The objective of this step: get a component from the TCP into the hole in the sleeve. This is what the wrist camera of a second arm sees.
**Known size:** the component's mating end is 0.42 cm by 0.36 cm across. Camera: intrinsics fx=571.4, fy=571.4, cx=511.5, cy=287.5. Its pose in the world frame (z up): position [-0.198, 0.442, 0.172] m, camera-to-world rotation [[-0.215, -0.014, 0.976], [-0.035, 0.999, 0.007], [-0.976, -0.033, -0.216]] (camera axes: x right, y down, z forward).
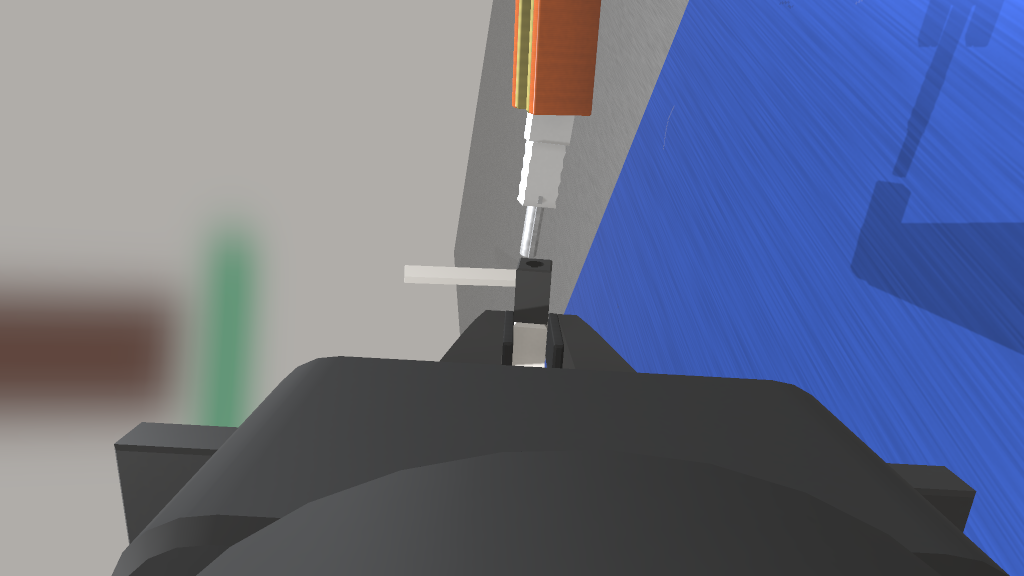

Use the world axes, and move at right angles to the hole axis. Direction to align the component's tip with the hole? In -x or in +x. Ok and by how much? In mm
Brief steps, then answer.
Move right ≈ 1.7 mm, along [-0.25, 0.03, -0.97]
Move away from the camera ≈ 0.9 mm, along [0.91, -0.33, -0.24]
x: 1.7 × -0.25 + 0.9 × 0.91 = 0.4 mm
Final answer: 0.4 mm +x

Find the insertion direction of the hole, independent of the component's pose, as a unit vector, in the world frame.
[0.33, 0.94, -0.06]

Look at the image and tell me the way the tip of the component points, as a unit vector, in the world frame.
[0.39, 0.92, 0.03]

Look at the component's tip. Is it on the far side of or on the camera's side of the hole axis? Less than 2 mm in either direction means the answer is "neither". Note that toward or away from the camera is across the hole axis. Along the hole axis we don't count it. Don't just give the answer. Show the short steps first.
Tip at (527, 254), hole at (535, 263)
Gap along the axis ≈ 2.2 mm
Pushed straight in, it lands at (527, 264)
Its miss has a component of 1.2 px towards the camera
Scale that way ≈ 1.37 px/mm
Offset = 1.2 / 1.37 = 0.9 mm
Final answer: neither

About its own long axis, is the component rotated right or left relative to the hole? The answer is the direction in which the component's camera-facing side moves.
right

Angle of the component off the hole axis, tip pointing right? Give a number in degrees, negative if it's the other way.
-6

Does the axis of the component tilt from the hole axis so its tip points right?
no

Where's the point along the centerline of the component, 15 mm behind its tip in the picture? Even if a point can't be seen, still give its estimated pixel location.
(539, 186)

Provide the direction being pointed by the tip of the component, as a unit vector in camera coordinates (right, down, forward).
[-0.14, 0.91, 0.38]

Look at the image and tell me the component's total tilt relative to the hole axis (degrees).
6
